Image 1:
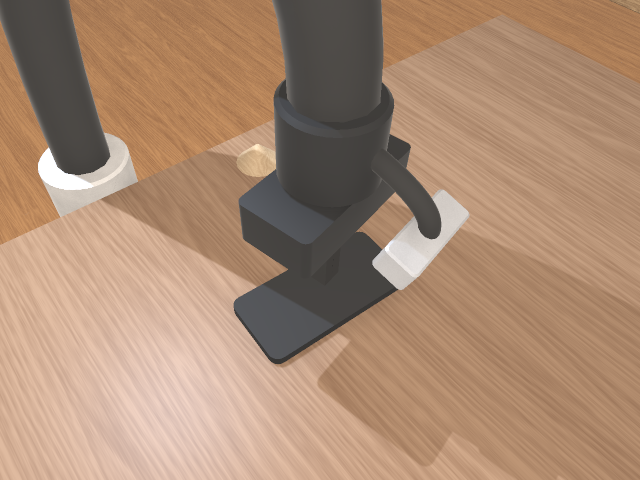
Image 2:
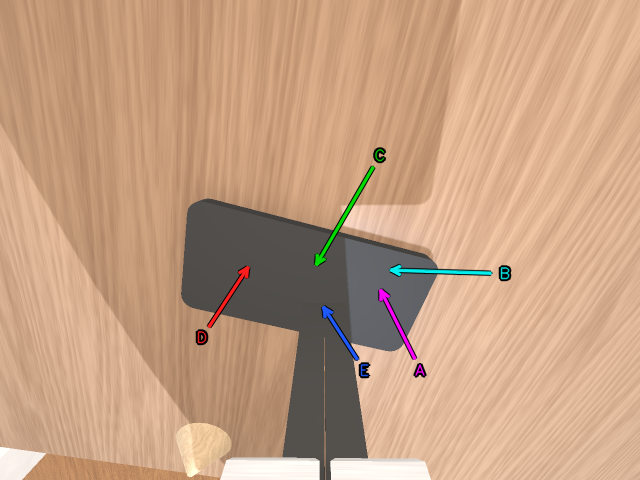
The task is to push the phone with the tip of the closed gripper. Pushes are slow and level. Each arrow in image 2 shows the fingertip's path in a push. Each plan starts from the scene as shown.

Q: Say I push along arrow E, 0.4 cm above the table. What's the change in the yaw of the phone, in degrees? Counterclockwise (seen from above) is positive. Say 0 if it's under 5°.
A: 16

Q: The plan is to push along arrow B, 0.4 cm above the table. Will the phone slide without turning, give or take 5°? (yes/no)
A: yes
